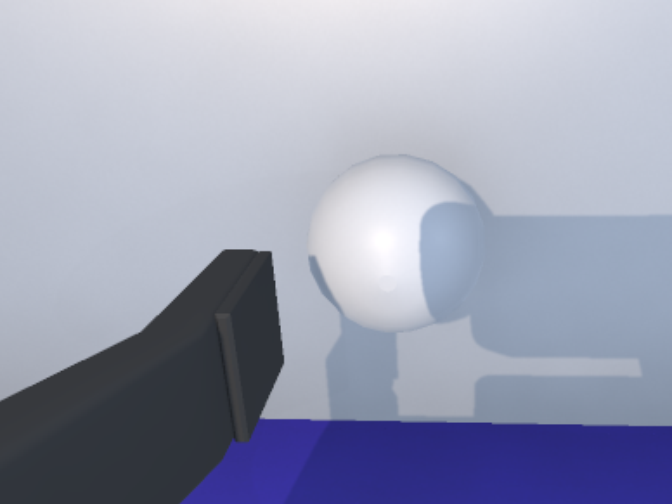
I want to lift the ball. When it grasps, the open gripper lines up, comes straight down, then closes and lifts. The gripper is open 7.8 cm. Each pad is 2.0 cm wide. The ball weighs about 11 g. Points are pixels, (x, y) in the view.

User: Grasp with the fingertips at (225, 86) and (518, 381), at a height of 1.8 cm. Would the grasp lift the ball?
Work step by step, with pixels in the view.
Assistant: Way in: clear.
The fingers overlap it by 1.5 cm from their tips.
Width at the pads: 3.2 cm
Once gripped, the pads press on it about 10° from head-on.
Weight: about 11 g
Center of mass: (397, 243), 0.1 cm horizontally from the middle of where it's gripped
The pads can hold that.
Answer: Yes.
